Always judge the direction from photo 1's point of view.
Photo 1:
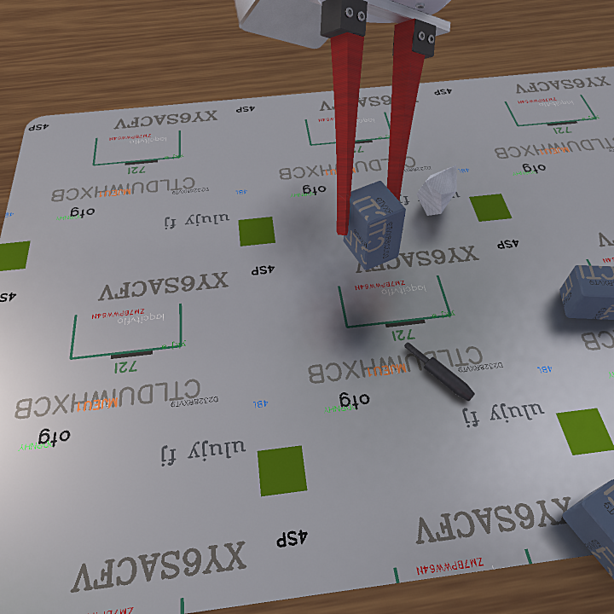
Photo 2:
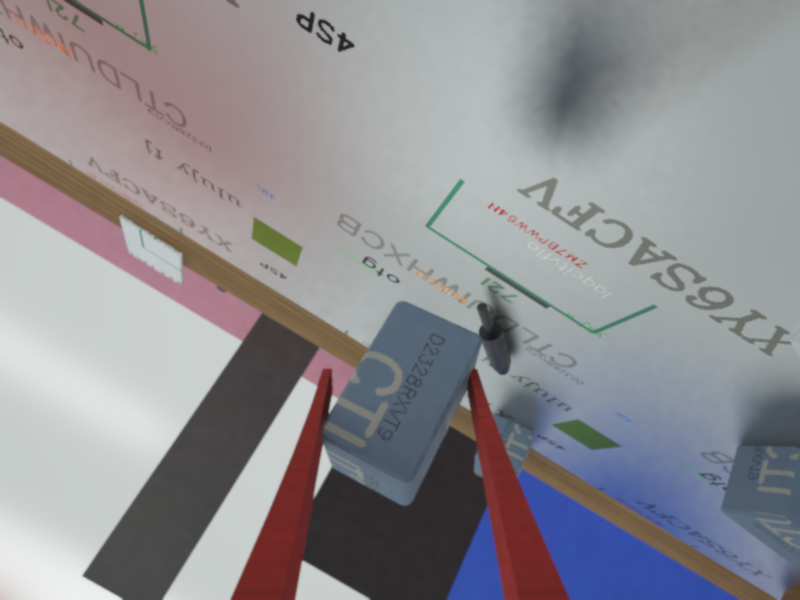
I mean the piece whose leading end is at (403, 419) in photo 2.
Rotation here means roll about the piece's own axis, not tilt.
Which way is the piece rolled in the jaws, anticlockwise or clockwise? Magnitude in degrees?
anticlockwise, 27.5 deg
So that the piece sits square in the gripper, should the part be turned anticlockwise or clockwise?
clockwise
